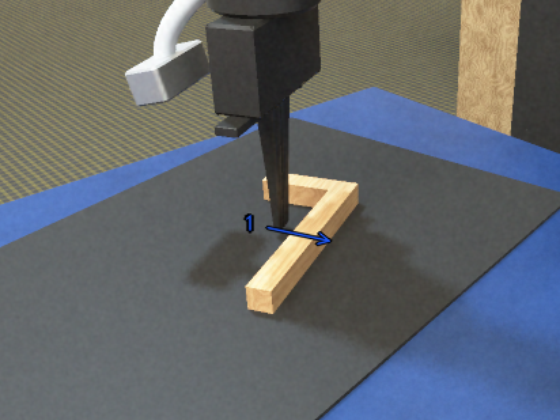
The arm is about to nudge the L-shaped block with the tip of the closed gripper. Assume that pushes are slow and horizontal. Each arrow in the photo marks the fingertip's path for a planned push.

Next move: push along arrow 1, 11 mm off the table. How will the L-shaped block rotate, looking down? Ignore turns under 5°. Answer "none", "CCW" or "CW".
CCW
